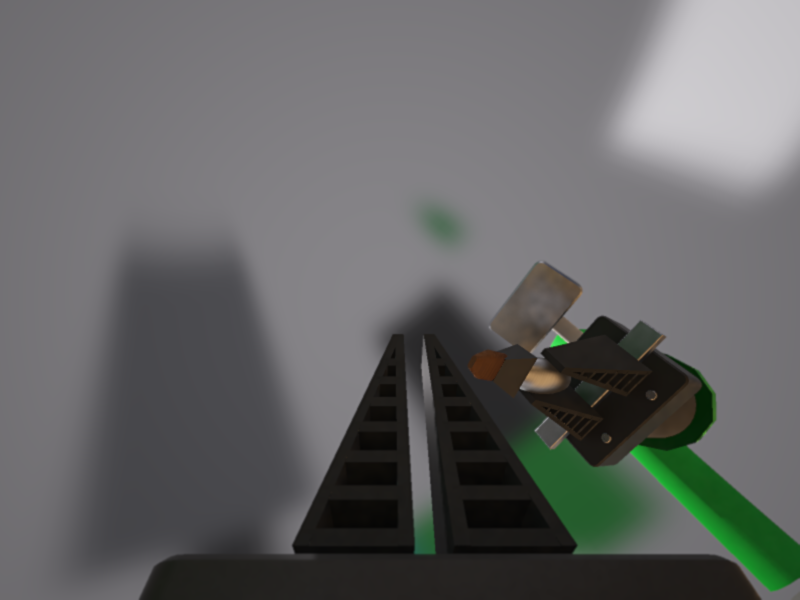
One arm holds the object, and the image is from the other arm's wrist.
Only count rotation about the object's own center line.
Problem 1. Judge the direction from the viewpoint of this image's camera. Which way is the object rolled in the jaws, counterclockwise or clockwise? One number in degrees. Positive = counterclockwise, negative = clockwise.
10

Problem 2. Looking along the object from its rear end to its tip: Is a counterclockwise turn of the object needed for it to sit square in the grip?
yes

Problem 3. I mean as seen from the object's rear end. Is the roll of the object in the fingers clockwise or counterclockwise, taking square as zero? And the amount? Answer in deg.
10 deg clockwise

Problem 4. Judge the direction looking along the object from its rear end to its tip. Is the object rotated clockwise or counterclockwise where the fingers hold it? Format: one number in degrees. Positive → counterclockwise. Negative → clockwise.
-10
